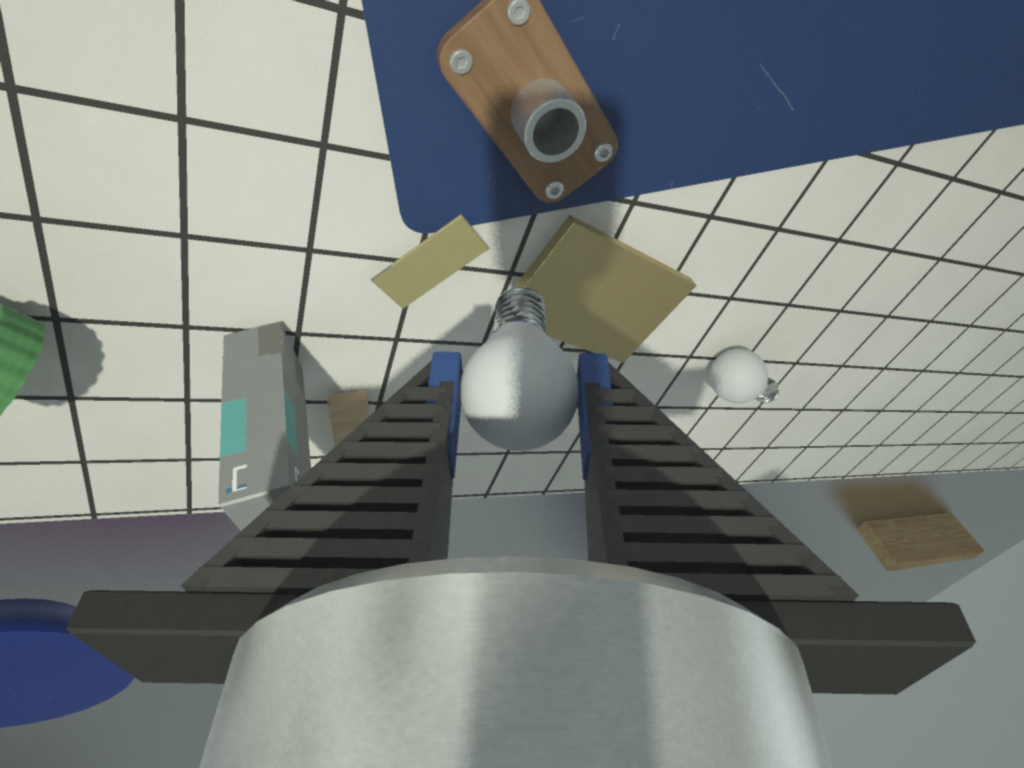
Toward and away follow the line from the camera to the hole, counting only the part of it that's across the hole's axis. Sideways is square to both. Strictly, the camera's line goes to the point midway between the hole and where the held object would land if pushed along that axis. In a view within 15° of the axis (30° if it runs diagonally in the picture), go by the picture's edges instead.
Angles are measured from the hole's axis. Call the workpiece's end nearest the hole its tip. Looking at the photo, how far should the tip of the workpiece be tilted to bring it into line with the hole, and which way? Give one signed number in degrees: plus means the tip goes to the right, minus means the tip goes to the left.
-15°
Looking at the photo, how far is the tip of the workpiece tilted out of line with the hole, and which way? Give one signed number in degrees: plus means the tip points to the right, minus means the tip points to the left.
15°
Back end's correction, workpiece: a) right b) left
a
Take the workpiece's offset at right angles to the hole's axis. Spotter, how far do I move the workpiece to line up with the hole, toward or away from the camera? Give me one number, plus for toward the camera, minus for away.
+8 mm
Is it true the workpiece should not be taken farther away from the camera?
Yes
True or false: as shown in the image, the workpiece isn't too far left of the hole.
False
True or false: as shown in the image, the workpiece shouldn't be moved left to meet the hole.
True
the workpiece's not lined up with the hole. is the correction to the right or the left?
to the right
